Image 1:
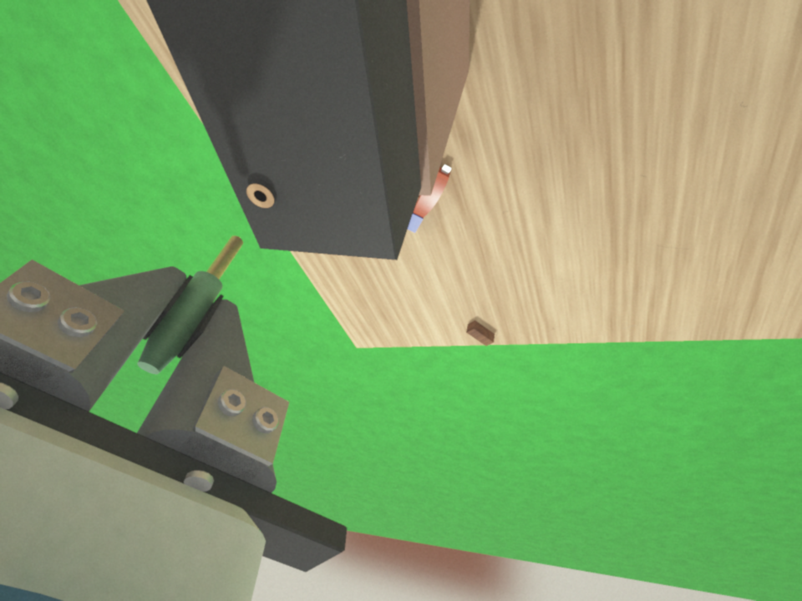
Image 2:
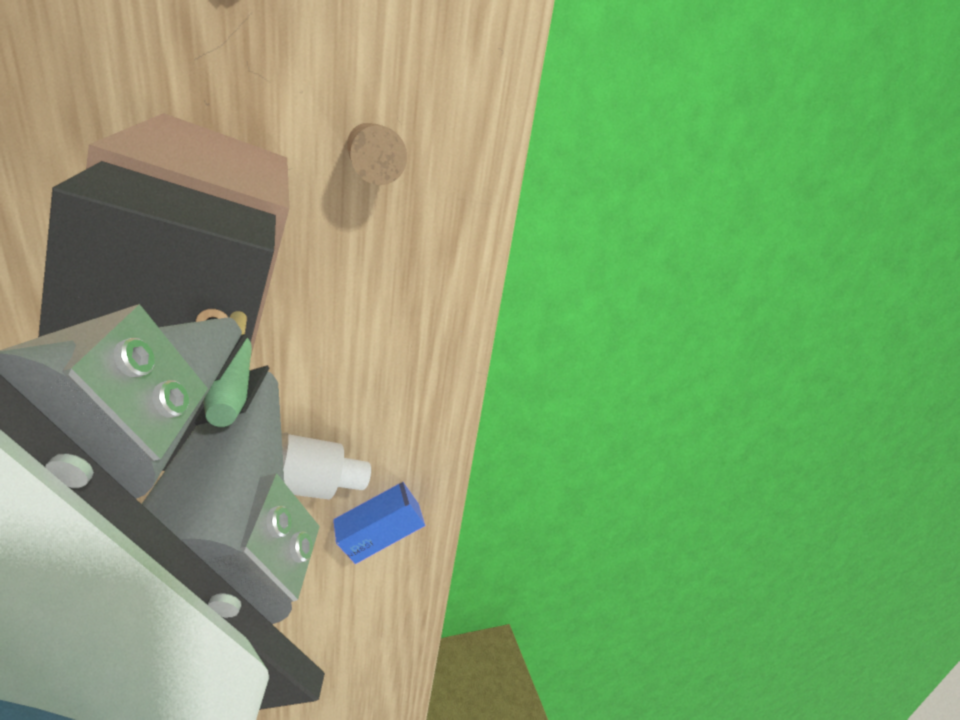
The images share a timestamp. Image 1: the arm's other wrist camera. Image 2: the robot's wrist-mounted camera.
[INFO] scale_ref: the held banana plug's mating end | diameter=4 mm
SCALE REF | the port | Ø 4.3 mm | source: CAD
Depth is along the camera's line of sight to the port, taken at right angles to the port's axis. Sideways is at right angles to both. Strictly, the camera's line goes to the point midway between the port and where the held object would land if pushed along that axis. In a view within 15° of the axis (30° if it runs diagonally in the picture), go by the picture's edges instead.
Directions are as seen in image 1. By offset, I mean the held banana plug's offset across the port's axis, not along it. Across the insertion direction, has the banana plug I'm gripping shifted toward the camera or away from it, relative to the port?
It has shifted away from the camera.
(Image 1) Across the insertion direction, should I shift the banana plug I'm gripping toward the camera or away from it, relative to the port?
I should shift it toward the camera.
